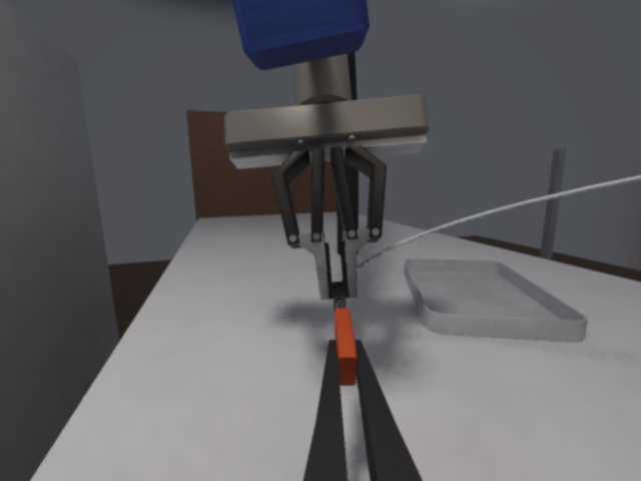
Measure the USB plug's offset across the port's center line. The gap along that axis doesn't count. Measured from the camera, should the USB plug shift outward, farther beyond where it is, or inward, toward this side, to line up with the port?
Outward
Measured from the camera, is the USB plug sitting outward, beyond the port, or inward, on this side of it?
Inward
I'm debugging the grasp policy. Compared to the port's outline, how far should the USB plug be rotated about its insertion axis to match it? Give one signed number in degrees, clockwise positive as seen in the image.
-4.8°
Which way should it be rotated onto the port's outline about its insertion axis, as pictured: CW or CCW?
CCW
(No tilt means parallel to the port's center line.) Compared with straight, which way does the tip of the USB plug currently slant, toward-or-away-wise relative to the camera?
Toward the camera
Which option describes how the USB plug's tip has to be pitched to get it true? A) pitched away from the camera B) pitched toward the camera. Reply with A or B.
A
